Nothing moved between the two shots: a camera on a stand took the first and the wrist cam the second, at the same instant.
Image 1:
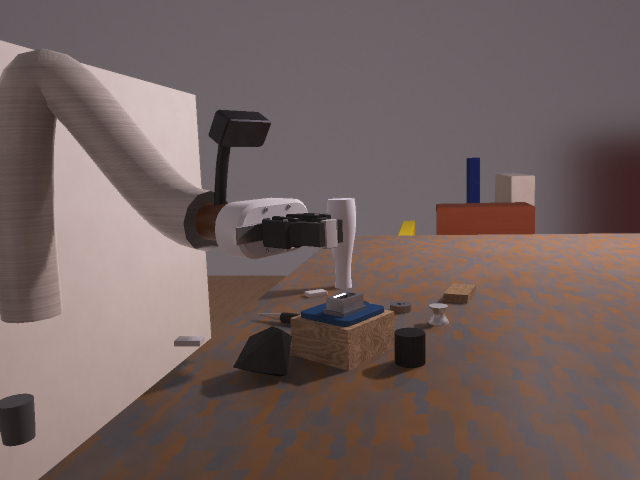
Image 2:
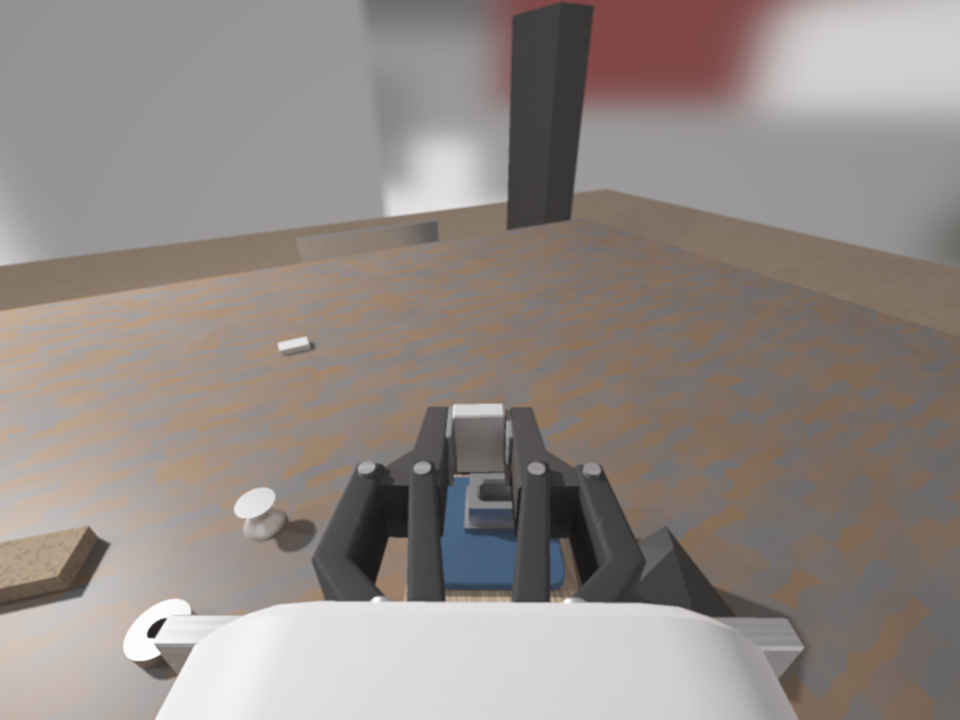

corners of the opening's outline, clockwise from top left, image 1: (333, 297), (347, 292), (356, 294), (342, 298)
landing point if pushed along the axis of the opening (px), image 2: (481, 536)
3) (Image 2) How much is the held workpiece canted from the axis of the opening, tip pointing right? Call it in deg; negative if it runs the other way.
+1
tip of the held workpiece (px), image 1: (329, 248)
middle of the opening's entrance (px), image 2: (501, 490)
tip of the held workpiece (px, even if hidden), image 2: (480, 466)
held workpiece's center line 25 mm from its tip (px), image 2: (478, 415)
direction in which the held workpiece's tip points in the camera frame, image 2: [0.03, 0.82, 0.57]
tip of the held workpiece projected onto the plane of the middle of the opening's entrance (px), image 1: (331, 290)
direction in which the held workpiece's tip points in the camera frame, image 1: [0.05, 0.99, 0.10]
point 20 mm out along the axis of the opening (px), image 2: (502, 460)
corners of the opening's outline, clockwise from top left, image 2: (479, 481), (523, 481), (525, 499), (479, 499)
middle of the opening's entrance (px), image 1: (344, 295)
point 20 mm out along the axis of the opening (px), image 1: (344, 274)
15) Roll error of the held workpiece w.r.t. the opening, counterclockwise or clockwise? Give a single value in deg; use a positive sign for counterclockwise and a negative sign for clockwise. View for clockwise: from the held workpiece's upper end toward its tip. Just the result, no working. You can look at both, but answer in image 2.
+1
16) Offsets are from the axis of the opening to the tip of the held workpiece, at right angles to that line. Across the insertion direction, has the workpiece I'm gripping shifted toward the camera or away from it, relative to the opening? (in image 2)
It has shifted toward the camera.
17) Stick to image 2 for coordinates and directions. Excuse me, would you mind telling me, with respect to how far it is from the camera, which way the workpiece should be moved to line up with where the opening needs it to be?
Farther from the camera
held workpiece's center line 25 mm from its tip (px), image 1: (328, 222)
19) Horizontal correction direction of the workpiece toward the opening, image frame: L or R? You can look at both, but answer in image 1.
R
